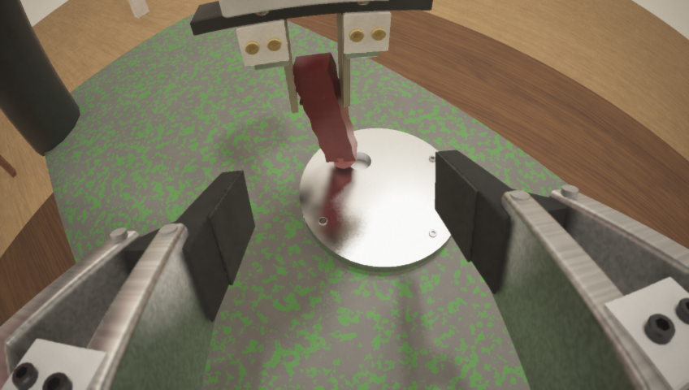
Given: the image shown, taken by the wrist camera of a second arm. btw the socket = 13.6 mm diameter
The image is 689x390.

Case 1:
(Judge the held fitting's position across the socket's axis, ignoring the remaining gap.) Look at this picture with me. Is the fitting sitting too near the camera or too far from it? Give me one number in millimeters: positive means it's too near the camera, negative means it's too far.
+2 mm
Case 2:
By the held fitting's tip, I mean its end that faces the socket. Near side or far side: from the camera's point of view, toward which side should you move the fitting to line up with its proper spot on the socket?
Far side
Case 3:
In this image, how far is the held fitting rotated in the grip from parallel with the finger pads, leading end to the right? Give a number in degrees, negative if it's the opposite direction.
11
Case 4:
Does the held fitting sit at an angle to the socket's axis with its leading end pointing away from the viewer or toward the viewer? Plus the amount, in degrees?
3° away
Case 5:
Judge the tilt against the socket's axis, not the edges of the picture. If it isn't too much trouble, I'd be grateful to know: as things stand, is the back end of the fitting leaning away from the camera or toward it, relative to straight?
Toward
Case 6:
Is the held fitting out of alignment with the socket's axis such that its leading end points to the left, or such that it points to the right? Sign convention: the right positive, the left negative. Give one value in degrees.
10
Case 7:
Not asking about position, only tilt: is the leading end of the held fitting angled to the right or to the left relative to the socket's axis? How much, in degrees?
10° right
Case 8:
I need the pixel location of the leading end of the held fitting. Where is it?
(344, 159)
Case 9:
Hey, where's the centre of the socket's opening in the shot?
(359, 160)
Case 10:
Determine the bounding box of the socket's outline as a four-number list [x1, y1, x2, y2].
[348, 152, 371, 170]
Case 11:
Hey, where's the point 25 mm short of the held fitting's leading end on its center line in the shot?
(335, 132)
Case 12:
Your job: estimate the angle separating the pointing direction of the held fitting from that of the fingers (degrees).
11
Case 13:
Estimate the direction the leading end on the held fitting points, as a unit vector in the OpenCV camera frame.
[0.19, 0.48, 0.86]
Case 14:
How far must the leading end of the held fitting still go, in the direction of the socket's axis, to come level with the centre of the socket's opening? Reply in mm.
4 mm
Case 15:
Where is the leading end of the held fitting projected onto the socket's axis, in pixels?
(359, 156)
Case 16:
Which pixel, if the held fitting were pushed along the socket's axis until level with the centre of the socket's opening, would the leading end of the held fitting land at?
(344, 163)
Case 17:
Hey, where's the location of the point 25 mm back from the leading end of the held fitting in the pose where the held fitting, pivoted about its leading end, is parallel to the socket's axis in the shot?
(344, 129)
